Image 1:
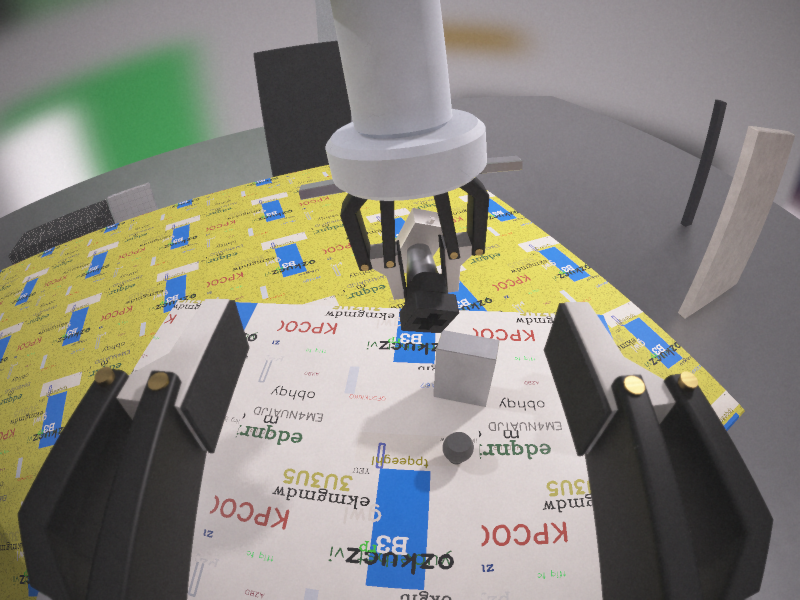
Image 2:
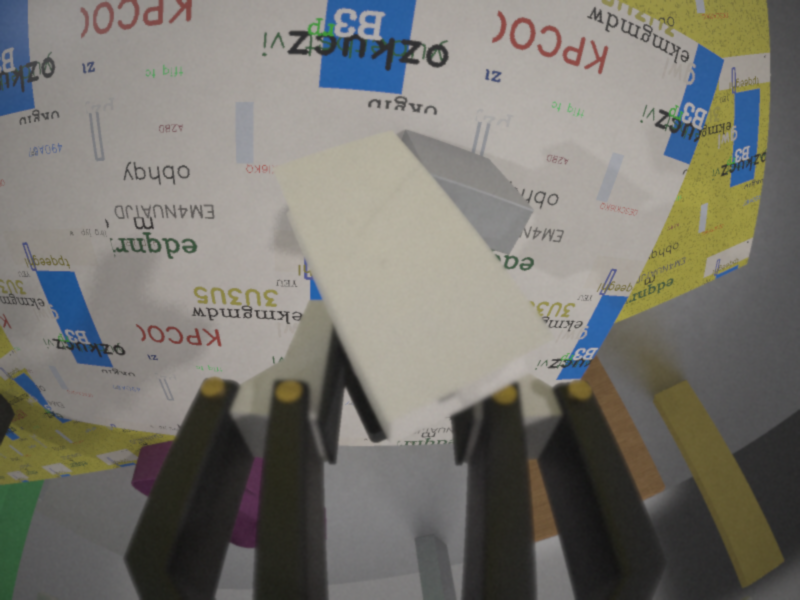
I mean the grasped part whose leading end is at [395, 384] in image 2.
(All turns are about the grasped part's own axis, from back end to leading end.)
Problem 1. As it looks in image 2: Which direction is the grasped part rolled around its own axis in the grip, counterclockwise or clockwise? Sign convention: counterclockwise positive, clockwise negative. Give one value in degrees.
+26
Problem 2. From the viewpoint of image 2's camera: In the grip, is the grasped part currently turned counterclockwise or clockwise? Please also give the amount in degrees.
counterclockwise, 26 degrees
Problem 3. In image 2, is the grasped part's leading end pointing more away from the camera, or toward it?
away
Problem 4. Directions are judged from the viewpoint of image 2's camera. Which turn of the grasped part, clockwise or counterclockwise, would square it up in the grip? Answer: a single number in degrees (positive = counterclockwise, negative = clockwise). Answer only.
-26
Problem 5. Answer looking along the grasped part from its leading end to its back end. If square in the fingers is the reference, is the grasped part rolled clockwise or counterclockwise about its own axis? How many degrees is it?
clockwise, 26 degrees
